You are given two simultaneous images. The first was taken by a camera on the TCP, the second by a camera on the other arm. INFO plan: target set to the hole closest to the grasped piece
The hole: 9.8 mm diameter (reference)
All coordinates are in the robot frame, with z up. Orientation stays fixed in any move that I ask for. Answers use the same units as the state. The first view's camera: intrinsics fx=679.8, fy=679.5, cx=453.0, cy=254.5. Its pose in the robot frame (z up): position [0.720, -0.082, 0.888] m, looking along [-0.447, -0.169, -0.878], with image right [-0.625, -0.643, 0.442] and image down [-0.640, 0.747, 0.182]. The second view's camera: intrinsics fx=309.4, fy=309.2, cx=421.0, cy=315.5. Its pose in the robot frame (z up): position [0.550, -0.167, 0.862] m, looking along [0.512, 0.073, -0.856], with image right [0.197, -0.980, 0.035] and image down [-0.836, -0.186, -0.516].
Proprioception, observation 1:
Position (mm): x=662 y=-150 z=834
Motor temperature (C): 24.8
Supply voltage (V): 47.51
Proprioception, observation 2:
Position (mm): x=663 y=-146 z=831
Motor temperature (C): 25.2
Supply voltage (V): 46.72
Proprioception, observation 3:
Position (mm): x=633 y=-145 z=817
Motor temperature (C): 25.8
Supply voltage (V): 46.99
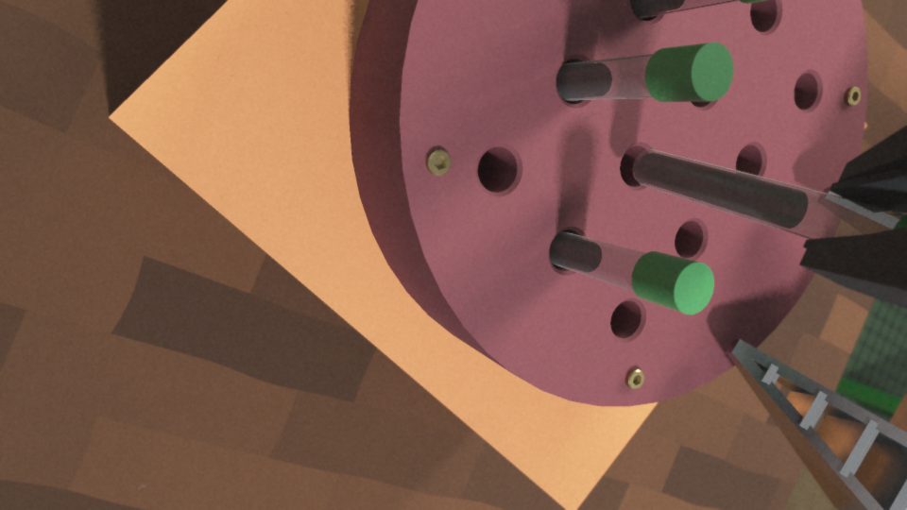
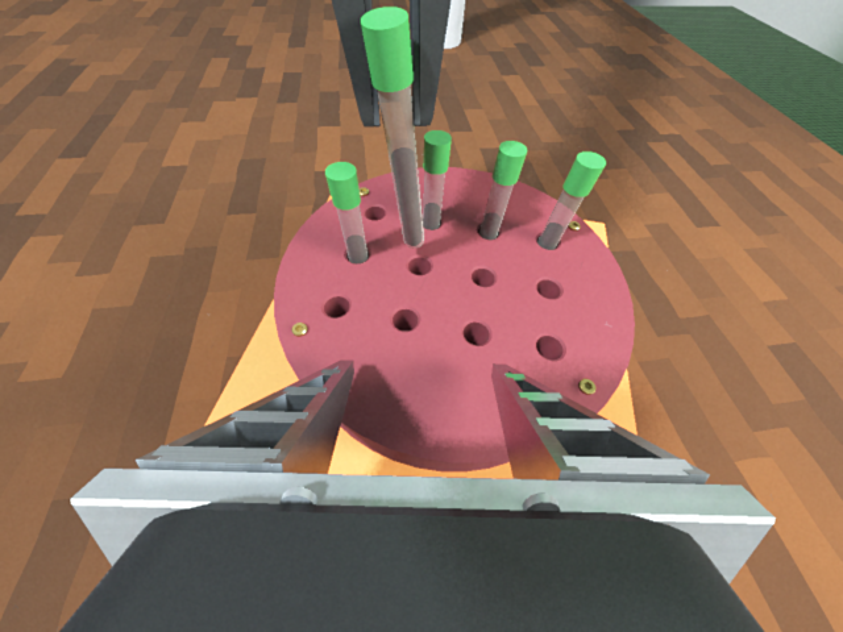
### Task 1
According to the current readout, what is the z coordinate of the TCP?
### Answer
817
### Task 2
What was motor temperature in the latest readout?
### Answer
25.8 C
